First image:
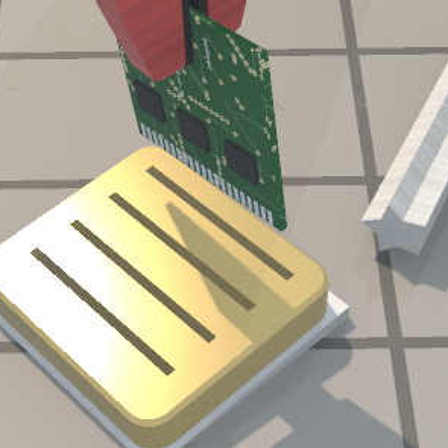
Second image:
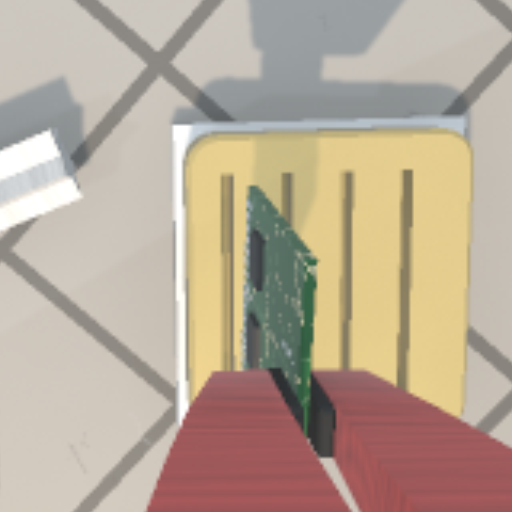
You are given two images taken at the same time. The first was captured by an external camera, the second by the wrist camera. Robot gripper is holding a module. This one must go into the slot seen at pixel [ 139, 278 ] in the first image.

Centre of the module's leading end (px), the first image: (209, 178)
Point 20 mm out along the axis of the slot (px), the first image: (128, 215)
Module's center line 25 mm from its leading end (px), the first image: (191, 80)
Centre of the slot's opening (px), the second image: (345, 289)
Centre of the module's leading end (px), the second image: (247, 310)
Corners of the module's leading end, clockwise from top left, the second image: (247, 186), (256, 186), (247, 425), (238, 425)
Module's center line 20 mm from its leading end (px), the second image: (269, 357)
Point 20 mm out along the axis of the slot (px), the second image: (375, 318)
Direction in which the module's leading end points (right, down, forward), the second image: [-0.04, -0.26, 0.96]
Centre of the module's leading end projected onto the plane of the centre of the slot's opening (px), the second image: (236, 290)
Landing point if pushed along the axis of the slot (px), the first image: (213, 225)

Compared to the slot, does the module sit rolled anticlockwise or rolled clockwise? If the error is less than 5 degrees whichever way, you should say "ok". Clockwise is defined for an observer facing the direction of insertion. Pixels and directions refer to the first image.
ok

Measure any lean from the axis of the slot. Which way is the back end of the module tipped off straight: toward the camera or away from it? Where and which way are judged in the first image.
The back end is tipped away from the camera.

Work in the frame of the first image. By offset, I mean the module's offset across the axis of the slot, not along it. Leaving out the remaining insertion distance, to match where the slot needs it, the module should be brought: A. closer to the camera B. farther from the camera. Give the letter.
A

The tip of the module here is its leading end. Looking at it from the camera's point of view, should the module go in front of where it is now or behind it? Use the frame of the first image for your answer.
front

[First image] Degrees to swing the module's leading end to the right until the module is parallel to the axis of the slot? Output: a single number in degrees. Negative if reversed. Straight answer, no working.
-4

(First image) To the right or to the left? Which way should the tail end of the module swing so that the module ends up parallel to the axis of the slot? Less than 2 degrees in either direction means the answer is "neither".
Right

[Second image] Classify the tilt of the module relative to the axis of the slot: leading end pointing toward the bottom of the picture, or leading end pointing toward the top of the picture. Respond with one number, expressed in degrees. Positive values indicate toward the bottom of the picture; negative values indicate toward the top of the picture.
-6

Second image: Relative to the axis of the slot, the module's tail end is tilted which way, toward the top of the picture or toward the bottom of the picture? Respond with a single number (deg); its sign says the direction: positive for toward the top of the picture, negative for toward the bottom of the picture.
-6
